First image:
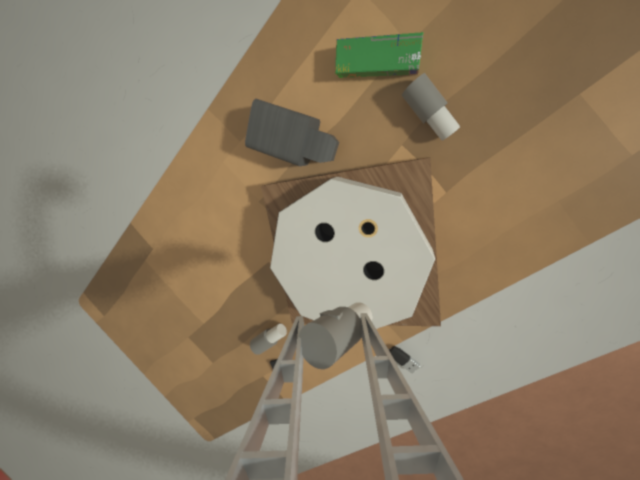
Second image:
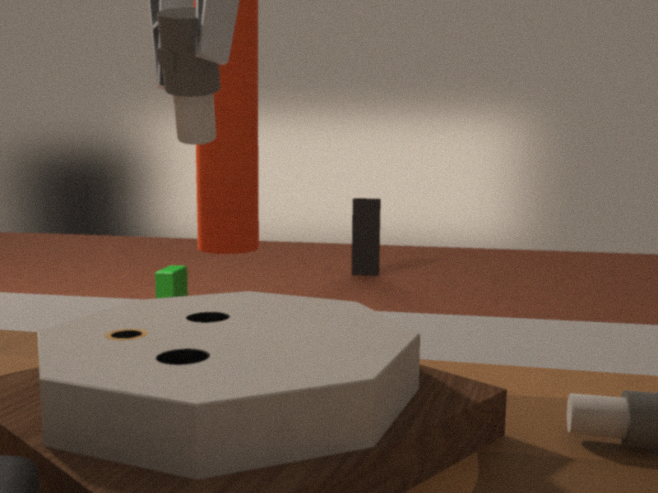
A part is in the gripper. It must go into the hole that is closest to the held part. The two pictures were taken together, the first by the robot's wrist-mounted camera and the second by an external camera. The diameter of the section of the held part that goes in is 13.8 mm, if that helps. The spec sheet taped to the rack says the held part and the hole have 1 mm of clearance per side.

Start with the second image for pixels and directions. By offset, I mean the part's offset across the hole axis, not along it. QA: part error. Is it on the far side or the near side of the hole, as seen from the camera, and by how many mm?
Near side, 1.4 mm

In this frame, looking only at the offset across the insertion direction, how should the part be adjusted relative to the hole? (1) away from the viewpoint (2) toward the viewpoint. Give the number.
1

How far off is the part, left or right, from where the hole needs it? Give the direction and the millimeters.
2.8 mm left

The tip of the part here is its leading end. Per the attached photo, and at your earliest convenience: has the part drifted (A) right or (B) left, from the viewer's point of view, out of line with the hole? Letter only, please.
B

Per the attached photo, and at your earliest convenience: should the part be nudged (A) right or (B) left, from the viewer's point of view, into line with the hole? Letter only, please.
A

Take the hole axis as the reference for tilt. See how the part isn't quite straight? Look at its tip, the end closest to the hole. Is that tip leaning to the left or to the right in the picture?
Right

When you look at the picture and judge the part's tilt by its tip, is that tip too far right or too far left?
The tip is too far right.

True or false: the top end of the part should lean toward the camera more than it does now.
False

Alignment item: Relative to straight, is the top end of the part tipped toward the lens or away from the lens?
The top end is tipped 20° toward the lens.
